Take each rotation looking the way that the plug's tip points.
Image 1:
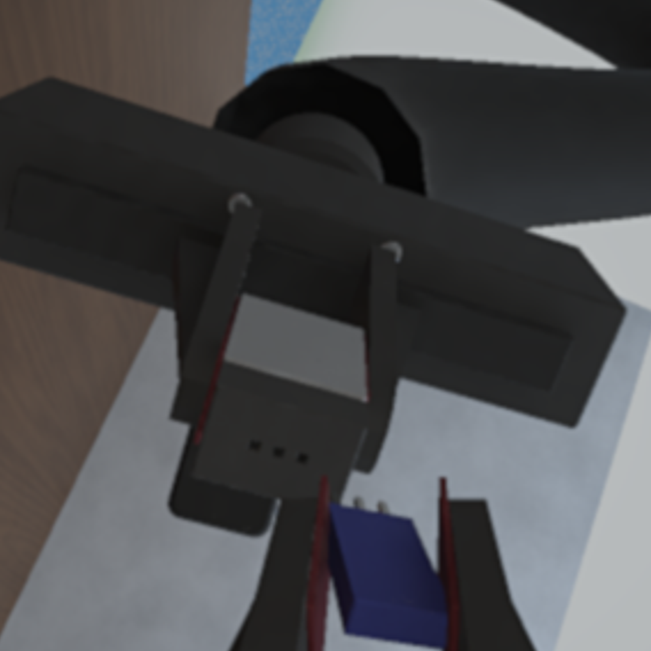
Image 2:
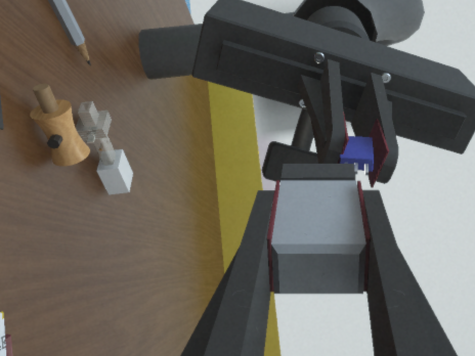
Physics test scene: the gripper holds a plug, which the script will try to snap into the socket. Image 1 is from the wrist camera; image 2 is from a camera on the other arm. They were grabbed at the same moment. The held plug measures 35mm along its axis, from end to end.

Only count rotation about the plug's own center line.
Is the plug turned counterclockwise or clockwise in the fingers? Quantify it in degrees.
Clockwise, 15°
